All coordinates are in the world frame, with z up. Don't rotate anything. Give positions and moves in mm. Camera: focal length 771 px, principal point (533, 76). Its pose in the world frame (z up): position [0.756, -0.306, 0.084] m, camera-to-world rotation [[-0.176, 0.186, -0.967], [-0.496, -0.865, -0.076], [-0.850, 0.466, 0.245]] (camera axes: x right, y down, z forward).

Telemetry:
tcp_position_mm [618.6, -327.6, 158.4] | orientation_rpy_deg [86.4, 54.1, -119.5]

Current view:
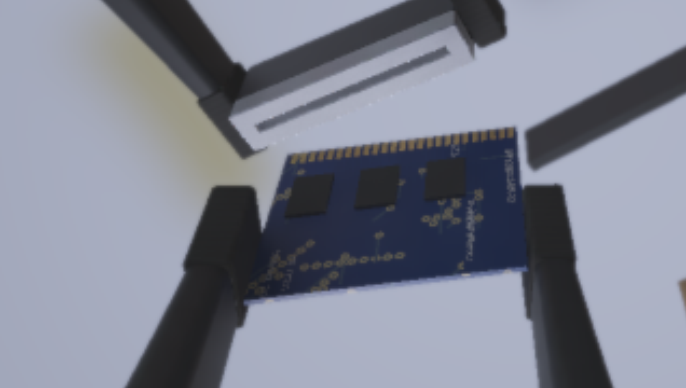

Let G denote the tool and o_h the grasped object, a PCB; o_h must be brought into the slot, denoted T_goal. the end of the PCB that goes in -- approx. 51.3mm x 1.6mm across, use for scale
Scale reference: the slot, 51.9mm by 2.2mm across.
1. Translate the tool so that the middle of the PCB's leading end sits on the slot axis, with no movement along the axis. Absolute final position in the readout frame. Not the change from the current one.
[622.5, -320.6, 169.0]
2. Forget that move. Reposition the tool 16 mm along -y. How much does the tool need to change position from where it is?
[0.0, -16.0, 0.0]
